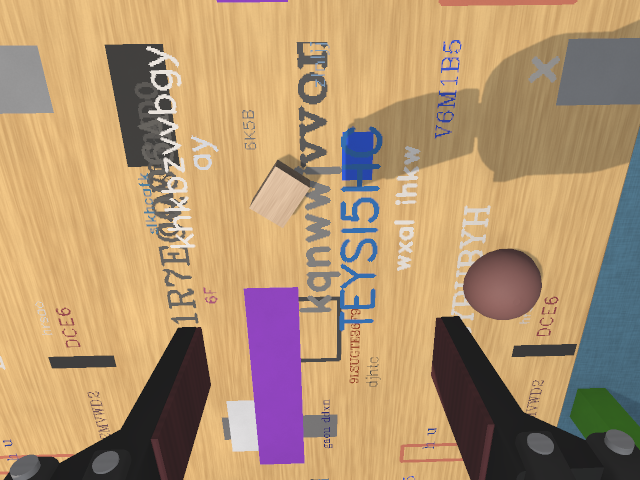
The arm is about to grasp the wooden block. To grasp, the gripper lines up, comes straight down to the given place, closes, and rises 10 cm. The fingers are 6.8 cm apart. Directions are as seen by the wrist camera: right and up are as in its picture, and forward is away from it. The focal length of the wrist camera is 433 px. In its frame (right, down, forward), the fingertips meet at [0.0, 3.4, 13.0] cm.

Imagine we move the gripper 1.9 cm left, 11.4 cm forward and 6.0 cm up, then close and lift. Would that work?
Yes

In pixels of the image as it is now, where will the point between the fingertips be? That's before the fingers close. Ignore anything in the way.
[286, 192]

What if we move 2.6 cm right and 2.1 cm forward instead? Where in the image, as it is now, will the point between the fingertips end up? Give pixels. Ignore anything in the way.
[394, 336]

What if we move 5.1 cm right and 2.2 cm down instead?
[491, 426]
